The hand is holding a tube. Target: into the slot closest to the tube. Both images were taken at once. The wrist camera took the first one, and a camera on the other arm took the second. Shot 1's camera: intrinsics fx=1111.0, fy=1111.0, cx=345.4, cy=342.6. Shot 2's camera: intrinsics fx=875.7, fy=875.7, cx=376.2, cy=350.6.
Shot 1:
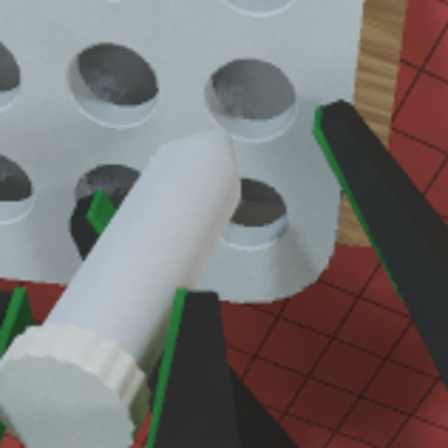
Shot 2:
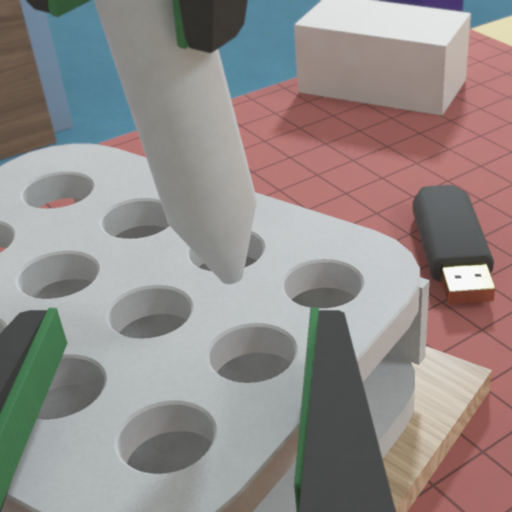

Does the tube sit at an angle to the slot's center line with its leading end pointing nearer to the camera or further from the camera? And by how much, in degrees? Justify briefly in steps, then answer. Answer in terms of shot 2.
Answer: If it were straight, the tube would be seen about 54° from end-on
It's seen about 60° from end-on
Its tail end leans 60 - 54 = 6° further from the camera, so its leading end points nearer to the camera
Final answer: nearer, 6 degrees
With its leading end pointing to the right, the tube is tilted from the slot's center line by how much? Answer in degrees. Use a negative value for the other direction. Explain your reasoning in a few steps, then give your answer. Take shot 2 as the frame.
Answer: Leading end at (232, 278)
30 mm back along its center line: (181, 104)
If it were straight, that would be at (209, 107)
The difference has a component of 28.5 px to the left
At about 7.09 px/mm, that's 28.5 / 7.09 = 4.0 mm
Its tail end leans asin(4.0 / 30) = 8° that way, so its leading end points to the right
Final answer: +8
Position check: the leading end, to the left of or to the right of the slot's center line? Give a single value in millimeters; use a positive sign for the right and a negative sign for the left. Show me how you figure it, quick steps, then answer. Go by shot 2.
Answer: Leading end at (232, 278), slot at (252, 351)
Gap along the axis ≈ 13.9 mm
Pushed straight in, it lands at (240, 342)
Its miss has a component of 10.3 px to the left
Scale that way ≈ 5.8 px/mm
Offset = 10.3 / 5.8 = 1.8 mm
Final answer: -1.8
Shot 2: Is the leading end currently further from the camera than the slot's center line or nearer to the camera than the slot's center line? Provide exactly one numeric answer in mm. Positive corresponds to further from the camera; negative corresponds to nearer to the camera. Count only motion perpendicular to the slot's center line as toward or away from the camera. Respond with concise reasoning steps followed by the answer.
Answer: Shot 2: leading end at (232, 278), slot at (252, 351)
Shot 1: leading end at (220, 137), slot at (250, 101)
Let g be the gap along the axis, d the offset away from shot 2's camera, and s the offset to the right in shot 2
s ≈ -1.8 mm
In shot 2 it looks 12.4 mm out along the axis: 0.76 g + 0.65 d + 0.01 s = 12.4
In shot 1 it looks 6.5 mm out along the axis: 0.5 g - 0.56 d - 0.66 s = 6.5
Solving: g = 13.9 mm, d = 2.9 mm
Final answer: +2.9
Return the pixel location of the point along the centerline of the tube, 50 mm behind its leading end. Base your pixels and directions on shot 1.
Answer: (101, 343)
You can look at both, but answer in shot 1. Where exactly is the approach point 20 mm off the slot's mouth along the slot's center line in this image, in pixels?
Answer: (236, 166)
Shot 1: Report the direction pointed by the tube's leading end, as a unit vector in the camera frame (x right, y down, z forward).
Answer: [0.21, -0.64, 0.74]
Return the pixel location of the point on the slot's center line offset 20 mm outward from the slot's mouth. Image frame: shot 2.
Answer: (240, 256)
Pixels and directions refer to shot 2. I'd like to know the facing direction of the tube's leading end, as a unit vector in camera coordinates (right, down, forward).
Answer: [0.15, 0.79, 0.60]
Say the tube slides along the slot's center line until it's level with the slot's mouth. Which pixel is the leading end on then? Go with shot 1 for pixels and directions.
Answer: (231, 94)
